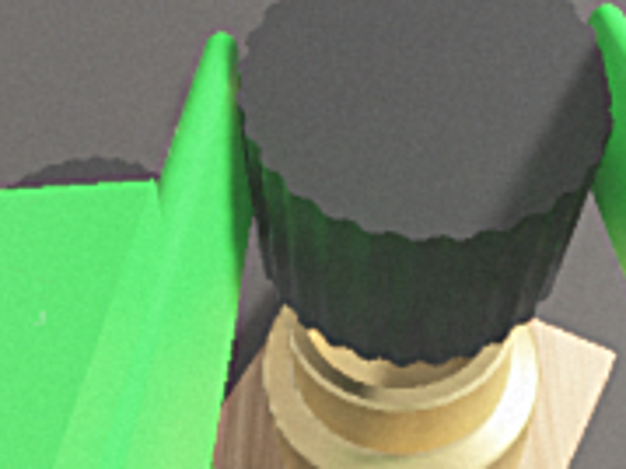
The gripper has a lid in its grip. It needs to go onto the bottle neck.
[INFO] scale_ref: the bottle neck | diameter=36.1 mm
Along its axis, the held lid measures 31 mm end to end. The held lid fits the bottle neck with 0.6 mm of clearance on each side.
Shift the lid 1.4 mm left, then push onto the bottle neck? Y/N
No. Tilt the lid's top 3° left and 5° away from the camera, pivoting on its lower end. Then make that move, and slide it straight on.
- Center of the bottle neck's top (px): (399,303)
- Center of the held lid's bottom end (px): (409,226)
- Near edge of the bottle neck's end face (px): (399,404)
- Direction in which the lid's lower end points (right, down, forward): [0.00, 0.52, 0.85]
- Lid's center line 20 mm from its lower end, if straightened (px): (410,128)
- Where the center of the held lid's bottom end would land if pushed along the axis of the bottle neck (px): (408,302)
